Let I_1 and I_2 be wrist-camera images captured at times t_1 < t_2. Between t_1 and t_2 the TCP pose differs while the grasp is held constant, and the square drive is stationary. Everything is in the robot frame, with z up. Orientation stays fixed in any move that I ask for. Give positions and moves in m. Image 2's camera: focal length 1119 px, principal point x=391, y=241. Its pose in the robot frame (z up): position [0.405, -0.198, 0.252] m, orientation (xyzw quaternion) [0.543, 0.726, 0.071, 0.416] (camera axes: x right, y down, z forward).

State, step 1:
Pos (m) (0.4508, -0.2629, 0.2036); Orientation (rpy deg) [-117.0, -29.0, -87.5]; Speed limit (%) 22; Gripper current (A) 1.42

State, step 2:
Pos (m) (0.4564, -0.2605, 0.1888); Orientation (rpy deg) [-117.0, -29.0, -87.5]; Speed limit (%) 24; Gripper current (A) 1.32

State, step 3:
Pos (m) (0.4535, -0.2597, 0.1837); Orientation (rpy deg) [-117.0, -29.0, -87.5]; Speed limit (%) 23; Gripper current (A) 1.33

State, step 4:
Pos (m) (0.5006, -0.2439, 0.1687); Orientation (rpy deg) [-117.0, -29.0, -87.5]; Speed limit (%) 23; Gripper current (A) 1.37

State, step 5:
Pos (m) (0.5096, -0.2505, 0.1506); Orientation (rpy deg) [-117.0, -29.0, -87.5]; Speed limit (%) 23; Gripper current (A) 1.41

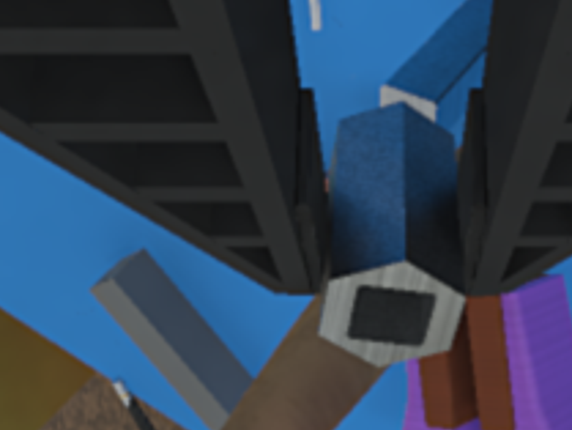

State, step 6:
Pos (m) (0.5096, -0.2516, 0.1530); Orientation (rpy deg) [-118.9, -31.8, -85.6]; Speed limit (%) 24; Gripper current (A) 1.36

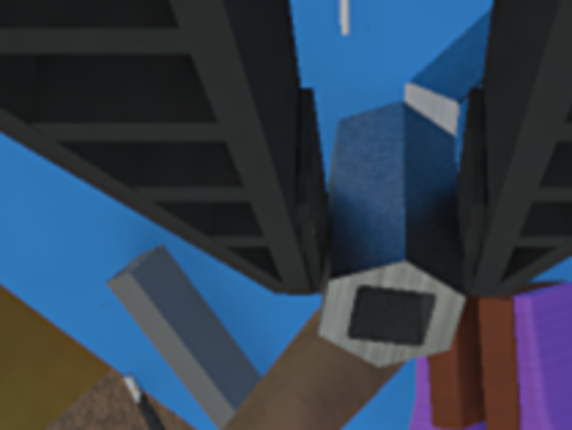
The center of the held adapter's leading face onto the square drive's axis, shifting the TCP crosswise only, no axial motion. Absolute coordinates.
(0.5135, -0.2538, 0.1530)
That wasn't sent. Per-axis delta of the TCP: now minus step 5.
(0.0000, -0.0011, 0.0024)
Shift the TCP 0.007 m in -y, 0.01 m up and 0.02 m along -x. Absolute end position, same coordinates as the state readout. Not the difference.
(0.4896, -0.2586, 0.1630)
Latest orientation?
[-118.9, -31.8, -85.6]
